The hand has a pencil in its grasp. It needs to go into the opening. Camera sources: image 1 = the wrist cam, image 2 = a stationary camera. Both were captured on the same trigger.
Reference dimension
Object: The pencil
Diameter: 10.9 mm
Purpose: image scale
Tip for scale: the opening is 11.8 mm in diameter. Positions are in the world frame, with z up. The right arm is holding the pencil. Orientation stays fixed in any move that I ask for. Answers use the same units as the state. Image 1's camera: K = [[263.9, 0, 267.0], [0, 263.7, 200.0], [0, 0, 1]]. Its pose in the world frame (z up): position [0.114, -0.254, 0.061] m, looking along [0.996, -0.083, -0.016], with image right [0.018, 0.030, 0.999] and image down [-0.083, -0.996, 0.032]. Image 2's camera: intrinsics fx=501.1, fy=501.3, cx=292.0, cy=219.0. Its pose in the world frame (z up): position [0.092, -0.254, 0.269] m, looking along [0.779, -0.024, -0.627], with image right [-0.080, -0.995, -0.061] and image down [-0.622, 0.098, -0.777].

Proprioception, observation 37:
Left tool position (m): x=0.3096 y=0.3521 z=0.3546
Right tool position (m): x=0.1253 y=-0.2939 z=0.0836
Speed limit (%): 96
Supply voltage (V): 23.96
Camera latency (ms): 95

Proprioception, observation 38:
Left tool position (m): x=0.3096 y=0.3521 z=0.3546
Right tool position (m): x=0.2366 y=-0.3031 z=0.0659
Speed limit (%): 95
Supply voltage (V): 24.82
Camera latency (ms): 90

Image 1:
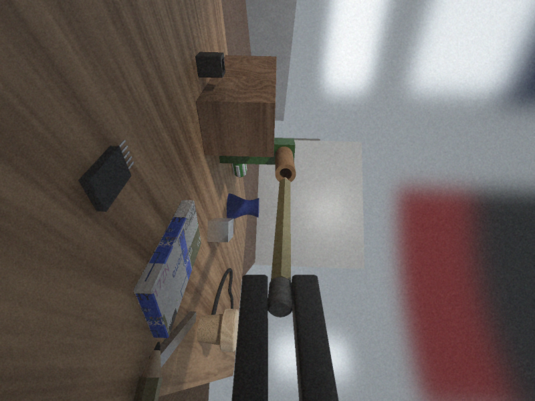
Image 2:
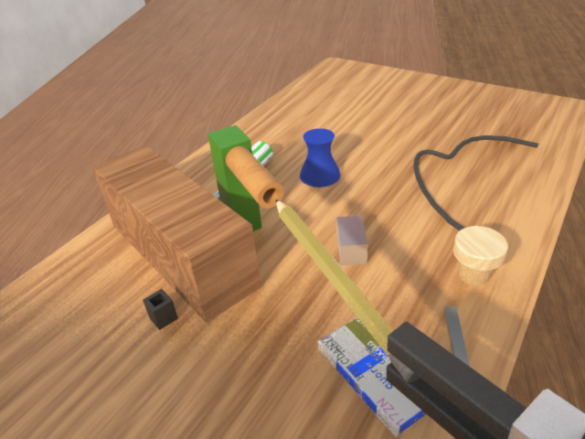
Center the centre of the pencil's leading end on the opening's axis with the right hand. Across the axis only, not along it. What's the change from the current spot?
x=-0.0004 y=0.0010 z=0.0005
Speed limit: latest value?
95%
